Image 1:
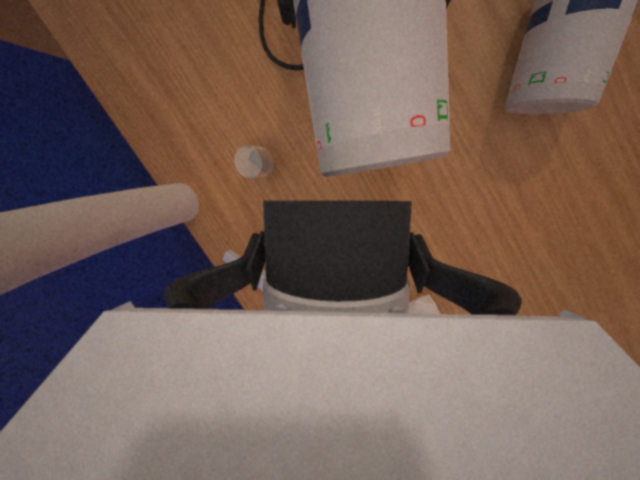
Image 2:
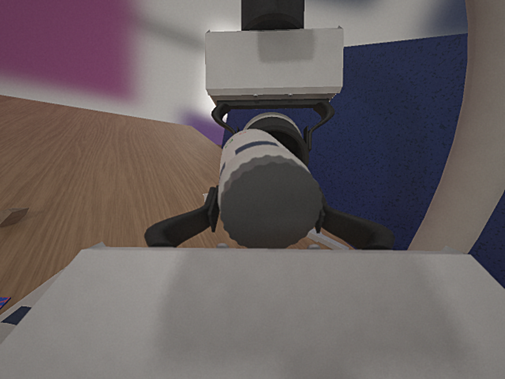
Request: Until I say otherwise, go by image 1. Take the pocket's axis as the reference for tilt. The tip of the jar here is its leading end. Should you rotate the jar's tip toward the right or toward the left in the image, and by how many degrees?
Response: Toward the left, 9°

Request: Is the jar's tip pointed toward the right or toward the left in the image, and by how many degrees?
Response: Toward the right, 9°

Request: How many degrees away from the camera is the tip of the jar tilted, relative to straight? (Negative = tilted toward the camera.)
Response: 6°

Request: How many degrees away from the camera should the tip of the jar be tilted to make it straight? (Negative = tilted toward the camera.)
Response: -6°

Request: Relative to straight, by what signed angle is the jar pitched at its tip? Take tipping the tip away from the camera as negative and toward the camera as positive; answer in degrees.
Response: -6°

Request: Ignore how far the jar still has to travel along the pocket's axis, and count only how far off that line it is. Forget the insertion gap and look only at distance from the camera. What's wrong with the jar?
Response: Too close to the camera.

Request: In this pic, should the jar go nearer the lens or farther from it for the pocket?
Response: Farther

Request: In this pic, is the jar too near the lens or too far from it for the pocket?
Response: Too near

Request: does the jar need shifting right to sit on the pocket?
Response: no

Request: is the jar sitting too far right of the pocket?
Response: yes

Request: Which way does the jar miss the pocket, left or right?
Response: right
